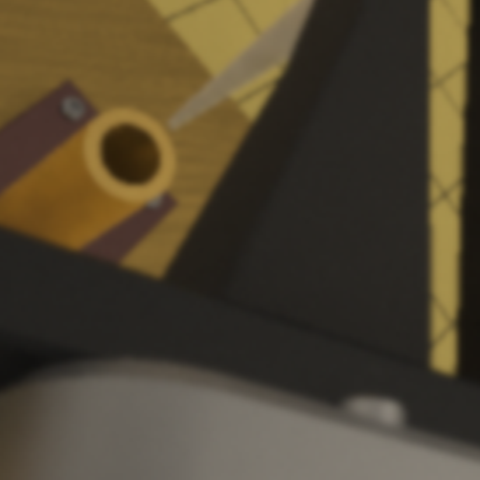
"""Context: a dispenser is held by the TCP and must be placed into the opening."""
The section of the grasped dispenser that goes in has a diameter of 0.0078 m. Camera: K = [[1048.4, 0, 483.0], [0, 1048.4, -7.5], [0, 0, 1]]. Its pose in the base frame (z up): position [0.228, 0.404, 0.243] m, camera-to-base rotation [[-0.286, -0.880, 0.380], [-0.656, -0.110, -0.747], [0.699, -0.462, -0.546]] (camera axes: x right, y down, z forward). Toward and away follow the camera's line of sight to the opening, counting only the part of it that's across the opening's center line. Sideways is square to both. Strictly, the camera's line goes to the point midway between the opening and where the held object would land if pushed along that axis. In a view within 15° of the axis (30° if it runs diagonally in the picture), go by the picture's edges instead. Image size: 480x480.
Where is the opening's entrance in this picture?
(130, 154)
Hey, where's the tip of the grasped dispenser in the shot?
(172, 124)
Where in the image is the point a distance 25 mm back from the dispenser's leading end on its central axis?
(277, 44)
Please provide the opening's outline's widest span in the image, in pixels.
68 px
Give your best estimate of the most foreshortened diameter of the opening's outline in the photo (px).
57 px
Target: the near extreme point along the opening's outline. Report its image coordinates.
(107, 171)
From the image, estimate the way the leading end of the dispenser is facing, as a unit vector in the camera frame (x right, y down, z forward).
[-0.70, 0.48, 0.52]
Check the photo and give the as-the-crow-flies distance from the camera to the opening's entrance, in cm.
16.6 cm
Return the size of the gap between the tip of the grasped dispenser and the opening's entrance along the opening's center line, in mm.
10.8 mm
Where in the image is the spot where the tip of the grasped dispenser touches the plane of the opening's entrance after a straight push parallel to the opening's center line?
(133, 152)
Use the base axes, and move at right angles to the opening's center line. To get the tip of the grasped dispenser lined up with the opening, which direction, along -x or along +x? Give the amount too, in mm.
-x, 0.3 mm
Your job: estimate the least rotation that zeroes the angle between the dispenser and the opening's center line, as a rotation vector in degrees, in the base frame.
[-1, -2, 0]
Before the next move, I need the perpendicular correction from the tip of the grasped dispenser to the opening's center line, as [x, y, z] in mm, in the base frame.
[-0.3, 0.5, 0.0]
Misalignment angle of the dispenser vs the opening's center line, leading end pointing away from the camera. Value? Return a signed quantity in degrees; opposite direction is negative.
-2
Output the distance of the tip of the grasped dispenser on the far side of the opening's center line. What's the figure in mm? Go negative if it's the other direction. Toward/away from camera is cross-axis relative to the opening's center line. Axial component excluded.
0.6
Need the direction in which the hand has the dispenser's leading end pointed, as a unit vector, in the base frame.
[-0.03, 0.02, -1.00]
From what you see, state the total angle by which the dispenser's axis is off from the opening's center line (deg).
2 degrees
